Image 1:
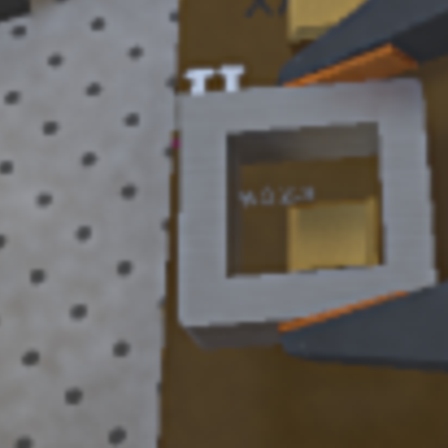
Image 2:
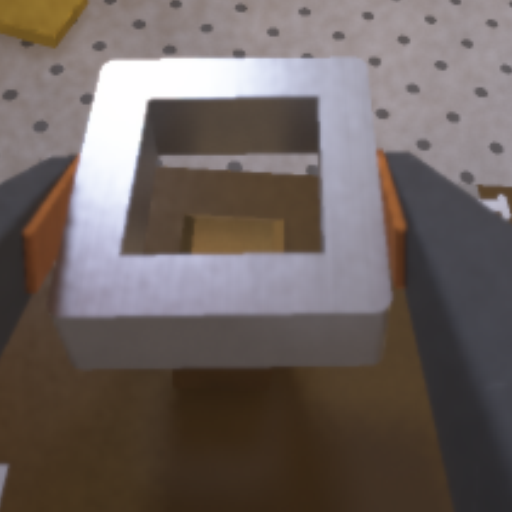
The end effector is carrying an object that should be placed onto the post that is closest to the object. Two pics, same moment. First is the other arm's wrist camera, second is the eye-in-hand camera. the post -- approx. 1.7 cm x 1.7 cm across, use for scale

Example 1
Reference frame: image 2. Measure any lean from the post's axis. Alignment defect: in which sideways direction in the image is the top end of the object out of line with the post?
Left
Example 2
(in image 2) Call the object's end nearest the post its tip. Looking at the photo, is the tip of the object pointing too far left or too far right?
It's pointing too far right.
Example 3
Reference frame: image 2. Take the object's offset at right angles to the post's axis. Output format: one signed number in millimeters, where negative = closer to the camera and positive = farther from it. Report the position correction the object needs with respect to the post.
-2
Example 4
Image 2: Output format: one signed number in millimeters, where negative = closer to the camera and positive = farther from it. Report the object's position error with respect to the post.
2
